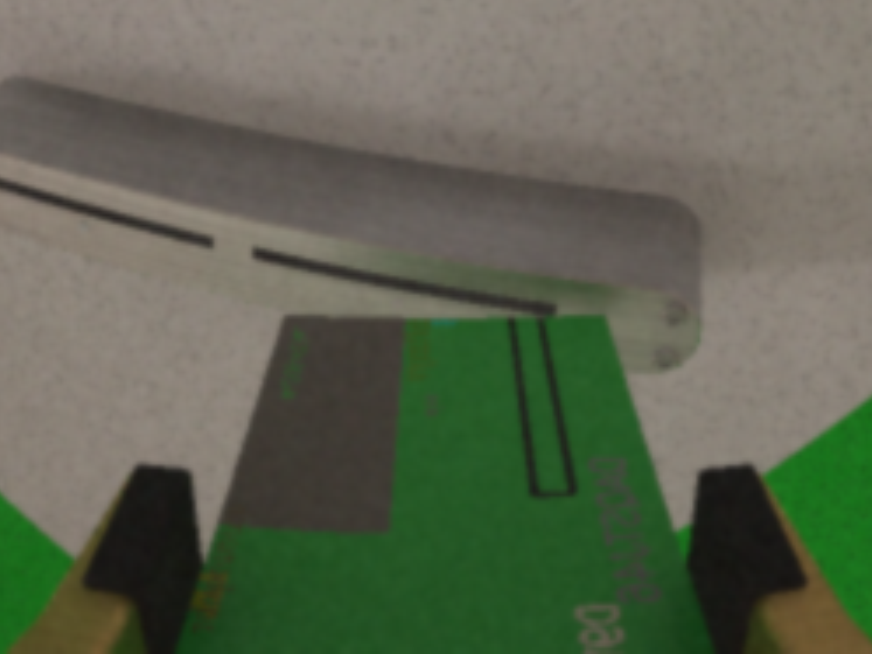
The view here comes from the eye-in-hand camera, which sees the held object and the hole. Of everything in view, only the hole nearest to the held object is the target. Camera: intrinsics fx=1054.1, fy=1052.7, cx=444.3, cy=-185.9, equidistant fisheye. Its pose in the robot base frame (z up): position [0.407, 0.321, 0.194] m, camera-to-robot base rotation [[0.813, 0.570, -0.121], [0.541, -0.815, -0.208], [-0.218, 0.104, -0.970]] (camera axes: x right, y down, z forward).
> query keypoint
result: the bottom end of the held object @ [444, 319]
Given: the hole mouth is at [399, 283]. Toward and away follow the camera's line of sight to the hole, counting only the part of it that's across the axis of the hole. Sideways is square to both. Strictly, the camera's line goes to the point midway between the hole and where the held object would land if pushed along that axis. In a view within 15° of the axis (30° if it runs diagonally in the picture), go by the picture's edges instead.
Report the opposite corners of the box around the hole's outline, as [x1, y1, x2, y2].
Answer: [251, 245, 557, 317]
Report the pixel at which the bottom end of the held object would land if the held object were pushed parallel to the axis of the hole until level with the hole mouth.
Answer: [455, 294]
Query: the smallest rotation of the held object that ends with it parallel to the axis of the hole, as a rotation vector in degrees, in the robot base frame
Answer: [12, -7, 0]
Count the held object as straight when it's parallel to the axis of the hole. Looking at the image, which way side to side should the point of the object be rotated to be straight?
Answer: Right
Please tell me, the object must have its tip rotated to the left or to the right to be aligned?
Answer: To the right.
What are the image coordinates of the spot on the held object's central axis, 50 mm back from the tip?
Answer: [444, 492]
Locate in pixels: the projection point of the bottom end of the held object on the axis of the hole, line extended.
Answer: [386, 308]
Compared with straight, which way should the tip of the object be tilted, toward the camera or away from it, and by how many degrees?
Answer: Toward the camera, 10°
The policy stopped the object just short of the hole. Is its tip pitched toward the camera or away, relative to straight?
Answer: Its tip is pitched away from the camera.
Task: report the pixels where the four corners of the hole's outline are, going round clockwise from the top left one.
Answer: [251, 245], [557, 304], [555, 317], [251, 258]
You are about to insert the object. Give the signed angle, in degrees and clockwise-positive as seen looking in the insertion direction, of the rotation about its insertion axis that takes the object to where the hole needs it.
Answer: +5°
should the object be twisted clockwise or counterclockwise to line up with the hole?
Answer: clockwise
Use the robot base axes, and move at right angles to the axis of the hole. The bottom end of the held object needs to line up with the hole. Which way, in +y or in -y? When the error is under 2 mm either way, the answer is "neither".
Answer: -y
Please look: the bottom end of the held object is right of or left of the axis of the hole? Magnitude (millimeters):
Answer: right, 10 mm
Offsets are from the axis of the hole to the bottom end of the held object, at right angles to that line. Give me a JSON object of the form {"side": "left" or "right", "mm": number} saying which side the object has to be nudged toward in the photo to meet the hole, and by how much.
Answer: {"side": "left", "mm": 10}
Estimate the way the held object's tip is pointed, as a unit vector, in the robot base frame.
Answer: [-0.12, -0.21, -0.97]
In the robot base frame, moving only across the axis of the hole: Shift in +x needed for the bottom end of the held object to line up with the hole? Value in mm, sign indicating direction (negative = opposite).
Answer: -9
